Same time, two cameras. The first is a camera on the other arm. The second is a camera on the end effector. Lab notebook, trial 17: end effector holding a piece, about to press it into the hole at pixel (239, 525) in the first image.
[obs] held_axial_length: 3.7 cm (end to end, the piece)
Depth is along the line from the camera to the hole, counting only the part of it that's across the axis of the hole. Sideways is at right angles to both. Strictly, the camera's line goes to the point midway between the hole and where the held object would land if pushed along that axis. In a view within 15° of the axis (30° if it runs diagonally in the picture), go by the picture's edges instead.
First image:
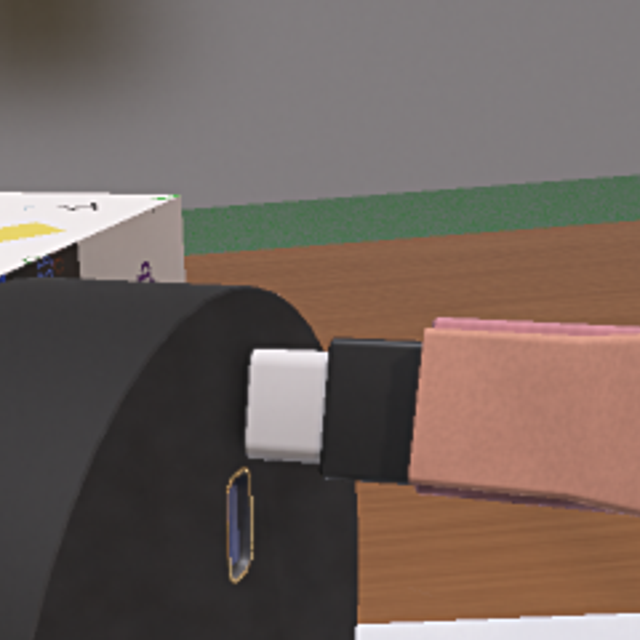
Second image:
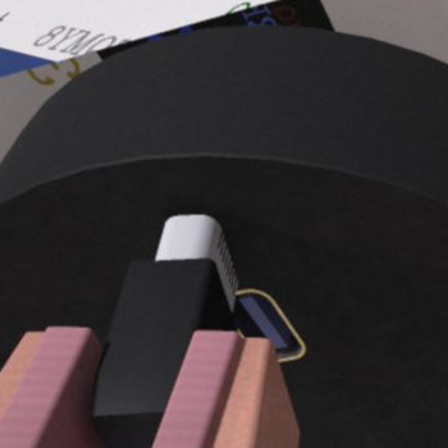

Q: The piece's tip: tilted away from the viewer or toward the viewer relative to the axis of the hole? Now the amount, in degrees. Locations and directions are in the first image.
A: 6° toward

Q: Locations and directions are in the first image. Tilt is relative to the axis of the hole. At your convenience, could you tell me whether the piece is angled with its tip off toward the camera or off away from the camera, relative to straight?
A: Toward

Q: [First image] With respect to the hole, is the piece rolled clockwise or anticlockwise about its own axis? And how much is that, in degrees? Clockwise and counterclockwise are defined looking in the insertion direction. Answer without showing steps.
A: 17° clockwise

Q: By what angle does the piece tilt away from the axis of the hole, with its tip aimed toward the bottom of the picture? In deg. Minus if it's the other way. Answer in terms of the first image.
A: 1

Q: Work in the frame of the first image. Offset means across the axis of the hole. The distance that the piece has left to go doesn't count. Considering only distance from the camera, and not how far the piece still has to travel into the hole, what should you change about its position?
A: Move it farther from the camera

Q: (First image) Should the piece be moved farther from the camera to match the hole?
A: Yes
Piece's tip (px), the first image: (254, 403)
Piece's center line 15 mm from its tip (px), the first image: (358, 409)
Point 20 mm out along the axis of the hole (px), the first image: (368, 540)
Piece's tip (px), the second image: (202, 254)
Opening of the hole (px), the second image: (262, 327)
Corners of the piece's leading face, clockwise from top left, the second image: (160, 215), (217, 213), (241, 291), (189, 293)
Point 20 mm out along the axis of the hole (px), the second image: (234, 424)
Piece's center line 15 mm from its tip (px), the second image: (186, 327)
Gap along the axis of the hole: 2.5 mm
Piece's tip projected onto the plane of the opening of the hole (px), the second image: (207, 243)
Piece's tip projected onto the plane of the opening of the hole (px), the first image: (237, 402)

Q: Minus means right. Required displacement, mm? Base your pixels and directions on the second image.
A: -11.8 mm
